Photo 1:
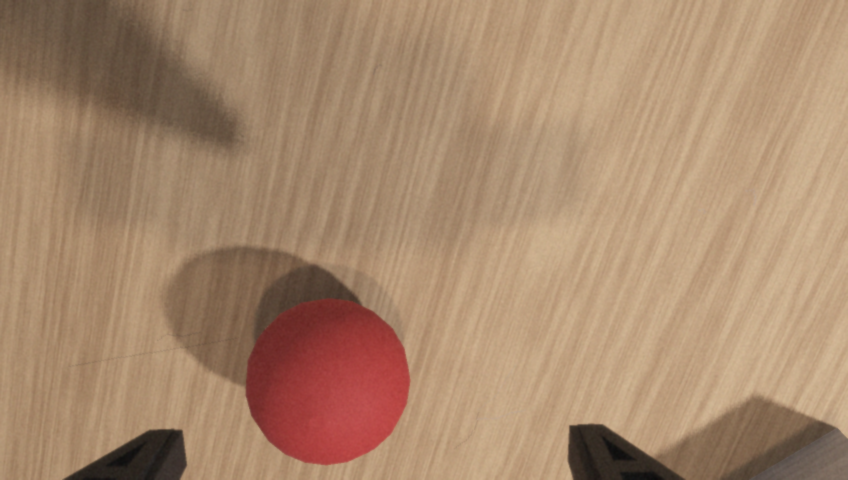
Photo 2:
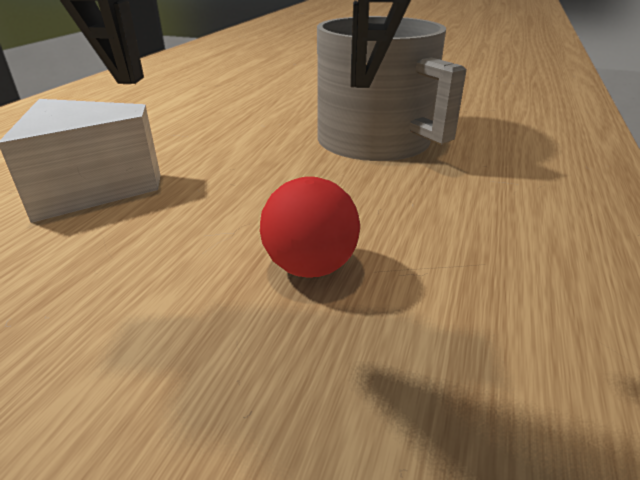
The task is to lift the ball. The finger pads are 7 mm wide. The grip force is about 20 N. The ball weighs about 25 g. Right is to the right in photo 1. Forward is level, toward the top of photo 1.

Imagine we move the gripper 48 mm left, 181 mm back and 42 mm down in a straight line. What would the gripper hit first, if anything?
The mug
